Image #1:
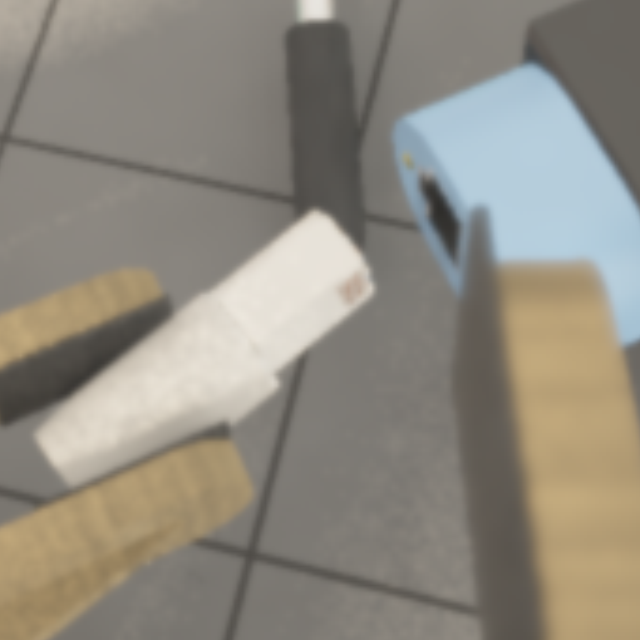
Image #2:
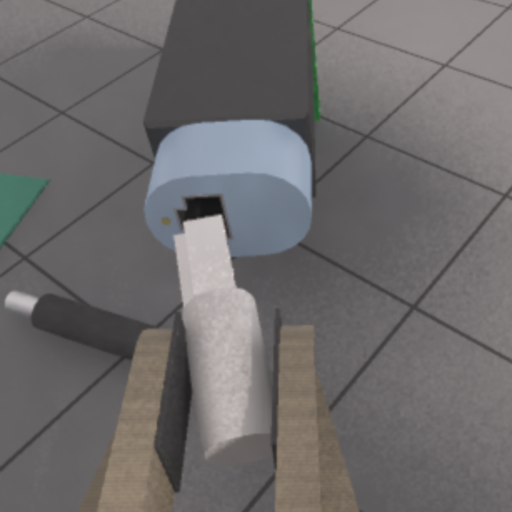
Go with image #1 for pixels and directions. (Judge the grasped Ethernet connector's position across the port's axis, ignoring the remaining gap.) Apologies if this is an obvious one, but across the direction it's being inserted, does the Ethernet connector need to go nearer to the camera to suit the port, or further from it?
further

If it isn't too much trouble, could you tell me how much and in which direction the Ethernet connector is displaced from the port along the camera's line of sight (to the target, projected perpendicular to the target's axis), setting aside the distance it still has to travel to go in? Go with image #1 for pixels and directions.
9 mm toward the camera

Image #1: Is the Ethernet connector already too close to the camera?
Yes

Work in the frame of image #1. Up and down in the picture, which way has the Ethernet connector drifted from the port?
Up

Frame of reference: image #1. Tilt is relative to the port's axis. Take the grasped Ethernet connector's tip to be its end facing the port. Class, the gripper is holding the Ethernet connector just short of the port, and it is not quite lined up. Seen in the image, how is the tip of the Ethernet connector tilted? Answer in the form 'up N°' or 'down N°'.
up 14°

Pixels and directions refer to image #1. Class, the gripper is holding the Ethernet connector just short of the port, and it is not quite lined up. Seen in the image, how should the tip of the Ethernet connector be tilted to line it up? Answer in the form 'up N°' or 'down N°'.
down 14°

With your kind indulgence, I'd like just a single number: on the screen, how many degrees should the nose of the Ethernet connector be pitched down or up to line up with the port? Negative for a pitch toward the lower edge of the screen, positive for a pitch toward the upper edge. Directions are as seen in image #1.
-14°

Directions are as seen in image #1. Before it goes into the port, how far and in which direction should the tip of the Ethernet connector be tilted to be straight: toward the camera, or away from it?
4° away from the camera
